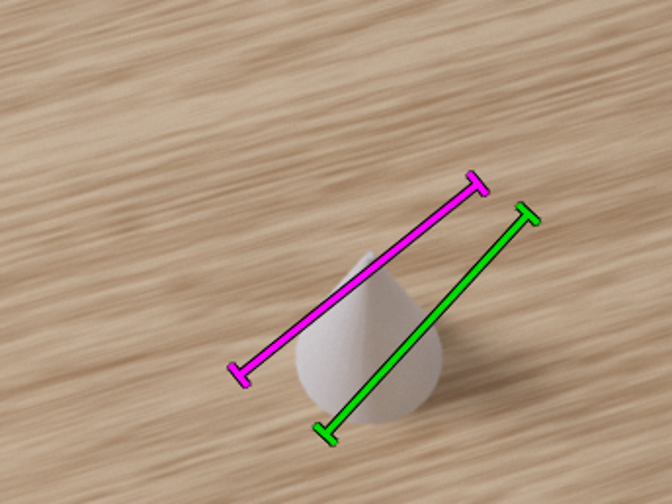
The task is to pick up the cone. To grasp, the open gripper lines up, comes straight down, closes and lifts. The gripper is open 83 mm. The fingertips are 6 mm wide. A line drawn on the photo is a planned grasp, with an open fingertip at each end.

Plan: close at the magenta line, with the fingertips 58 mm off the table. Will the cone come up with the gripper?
Yes.
